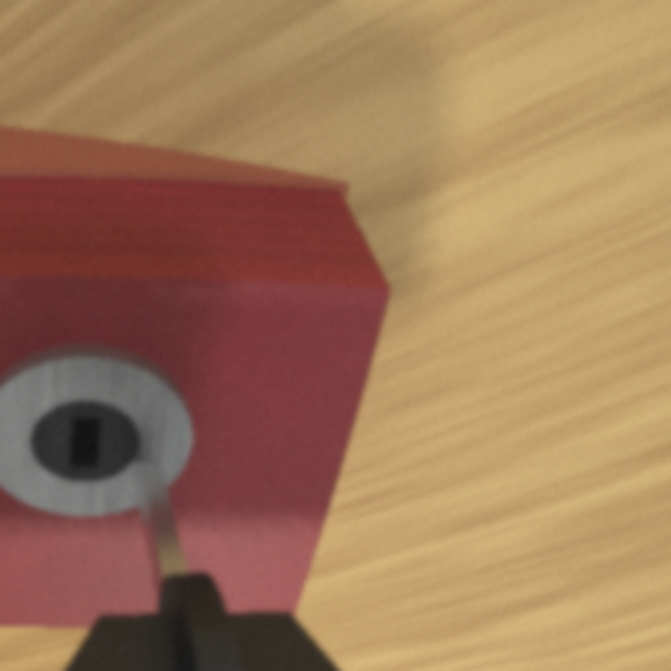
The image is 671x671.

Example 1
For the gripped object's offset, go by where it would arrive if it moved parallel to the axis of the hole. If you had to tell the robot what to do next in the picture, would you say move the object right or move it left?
I'd say move it left.
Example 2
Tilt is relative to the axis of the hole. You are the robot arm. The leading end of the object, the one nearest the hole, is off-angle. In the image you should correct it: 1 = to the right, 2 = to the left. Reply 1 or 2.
1
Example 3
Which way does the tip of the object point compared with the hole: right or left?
Left
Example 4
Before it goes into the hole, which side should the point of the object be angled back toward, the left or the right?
It should be angled back toward the right.
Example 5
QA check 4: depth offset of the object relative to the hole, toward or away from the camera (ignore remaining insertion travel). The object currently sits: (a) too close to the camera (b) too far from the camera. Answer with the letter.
b
